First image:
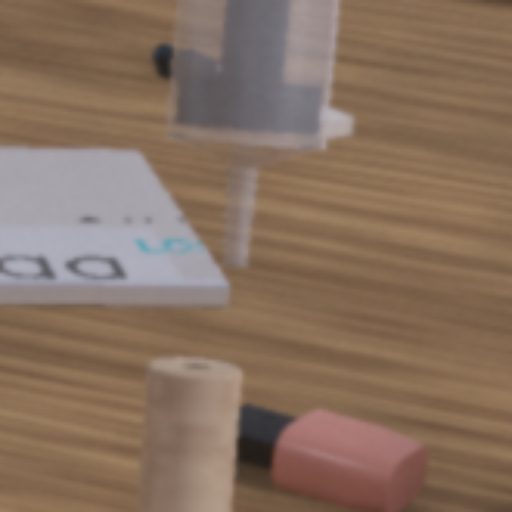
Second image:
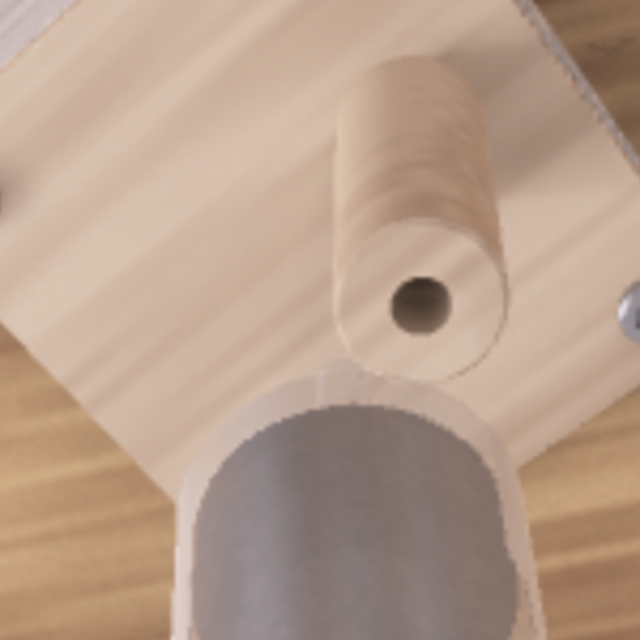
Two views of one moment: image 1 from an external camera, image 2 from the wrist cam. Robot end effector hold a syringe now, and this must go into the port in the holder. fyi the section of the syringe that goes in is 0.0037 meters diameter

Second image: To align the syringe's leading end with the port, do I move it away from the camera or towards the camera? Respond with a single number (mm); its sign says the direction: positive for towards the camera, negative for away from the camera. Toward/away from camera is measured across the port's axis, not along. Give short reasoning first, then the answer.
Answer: The second image: tip at [341, 380], port at [421, 306]
The first image: tip at [234, 266], port at [194, 366]
Let g be the gap along the axis, d the offset away from the second image's camera, and s the offset to the right in the second image
s ≈ -5.3 mm
In the second image it looks 4.0 mm out along the axis: 0.41 g + 0.91 d + 0.04 s = 4.0
In the first image it looks 13.1 mm out along the axis: 0.98 g + 0.17 d + 0.09 s = 13.1
Solving: g = 14.2 mm, d = -1.8 mm
Answer: -1.8
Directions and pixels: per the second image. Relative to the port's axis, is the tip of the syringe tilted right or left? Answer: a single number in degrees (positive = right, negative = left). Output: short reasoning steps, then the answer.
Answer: Tip at [341, 380]
20 mm back along its center line: [352, 569]
If it were straight, that would be at [340, 543]
The difference has a component of 11.5 px right
At about 17.87 px/mm, that's 11.5 / 17.87 = 0.6 mm
Its rear end leans asin(0.6 / 20) = 2° that way, so its tip points left
Answer: -2
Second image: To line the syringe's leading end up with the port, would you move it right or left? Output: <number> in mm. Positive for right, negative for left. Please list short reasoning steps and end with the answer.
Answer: Tip at [341, 380], port at [421, 306]
Gap along the axis ≈ 14.1 mm
Pushed straight in, it lands at [342, 287]
Its miss has a component of 77.7 px left
Scale that way ≈ 14.53 px/mm
Offset = 77.7 / 14.53 = 5.3 mm
Answer: +5.3
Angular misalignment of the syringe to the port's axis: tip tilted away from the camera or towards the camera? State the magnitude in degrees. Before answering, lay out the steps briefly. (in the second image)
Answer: If it were straight, the syringe would be seen about 26° from end-on
It's seen about 31° from end-on
Its rear end leans 31 - 26 = 5° away from the camera, so its tip points towards the camera
Answer: towards, 5 degrees
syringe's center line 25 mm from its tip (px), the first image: [252, 68]
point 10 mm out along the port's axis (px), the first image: [200, 290]
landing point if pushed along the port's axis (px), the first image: [225, 374]
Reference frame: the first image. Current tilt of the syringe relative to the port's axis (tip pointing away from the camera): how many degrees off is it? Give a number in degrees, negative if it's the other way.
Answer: -5
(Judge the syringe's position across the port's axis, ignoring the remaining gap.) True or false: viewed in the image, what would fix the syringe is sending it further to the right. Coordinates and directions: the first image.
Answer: False
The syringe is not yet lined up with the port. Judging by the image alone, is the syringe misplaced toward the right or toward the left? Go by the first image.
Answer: Toward the right
